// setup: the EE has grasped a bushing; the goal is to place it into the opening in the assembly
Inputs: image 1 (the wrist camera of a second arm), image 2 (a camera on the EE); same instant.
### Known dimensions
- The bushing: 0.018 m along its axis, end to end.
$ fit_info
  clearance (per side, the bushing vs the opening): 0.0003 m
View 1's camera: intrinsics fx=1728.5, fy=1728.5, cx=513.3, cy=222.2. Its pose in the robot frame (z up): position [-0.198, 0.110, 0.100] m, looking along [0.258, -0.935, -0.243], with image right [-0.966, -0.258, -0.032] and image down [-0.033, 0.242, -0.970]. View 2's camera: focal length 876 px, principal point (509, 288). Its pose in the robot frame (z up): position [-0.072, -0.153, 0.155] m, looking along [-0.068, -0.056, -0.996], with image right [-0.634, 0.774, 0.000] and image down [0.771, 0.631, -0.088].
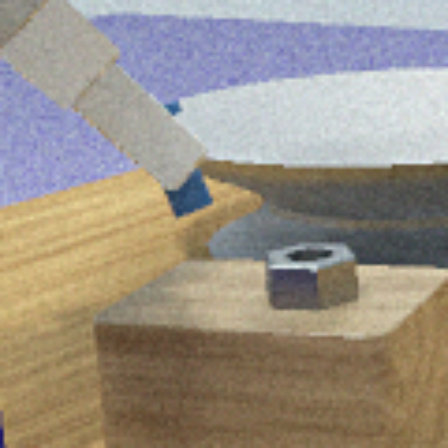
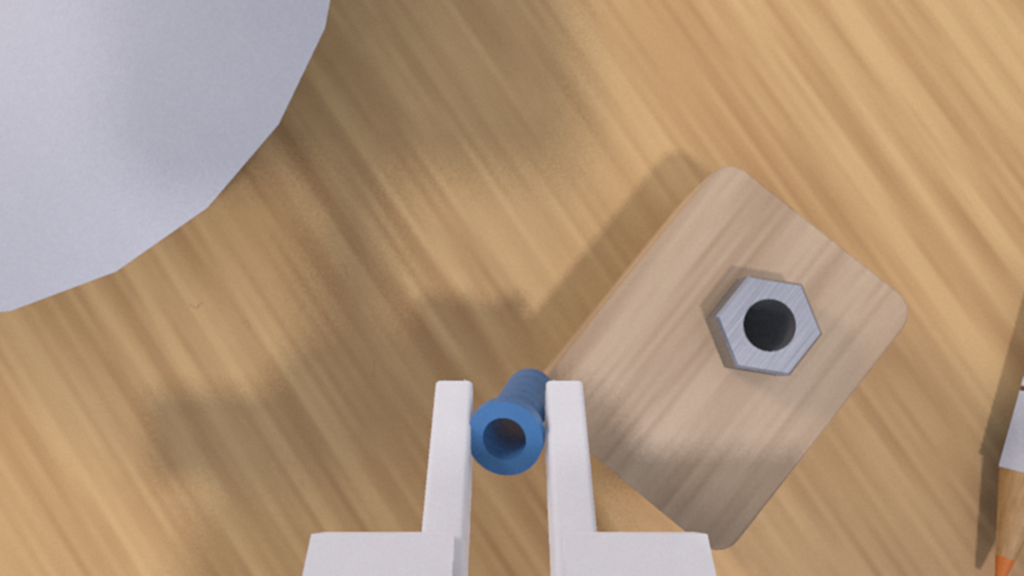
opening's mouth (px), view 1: (309, 254)
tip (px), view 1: (194, 209)
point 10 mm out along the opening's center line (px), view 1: (305, 191)
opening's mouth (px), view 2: (769, 325)
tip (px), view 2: (530, 392)
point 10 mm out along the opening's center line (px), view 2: (792, 321)
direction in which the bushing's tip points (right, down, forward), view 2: [0.19, -0.19, 0.96]
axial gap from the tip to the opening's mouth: 1.3 mm
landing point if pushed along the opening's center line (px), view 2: (530, 391)
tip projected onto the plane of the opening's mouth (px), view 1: (195, 217)

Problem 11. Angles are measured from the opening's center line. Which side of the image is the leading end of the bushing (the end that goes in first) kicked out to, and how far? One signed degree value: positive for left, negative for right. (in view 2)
-11°

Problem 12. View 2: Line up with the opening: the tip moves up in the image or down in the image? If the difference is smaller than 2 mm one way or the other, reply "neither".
up

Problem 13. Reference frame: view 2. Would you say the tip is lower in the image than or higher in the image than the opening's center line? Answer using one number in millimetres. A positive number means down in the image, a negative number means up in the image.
9.3

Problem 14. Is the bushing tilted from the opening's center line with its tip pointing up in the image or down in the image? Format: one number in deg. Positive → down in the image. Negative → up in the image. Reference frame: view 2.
-16

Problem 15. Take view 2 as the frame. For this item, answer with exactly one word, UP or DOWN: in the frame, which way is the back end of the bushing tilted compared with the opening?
DOWN
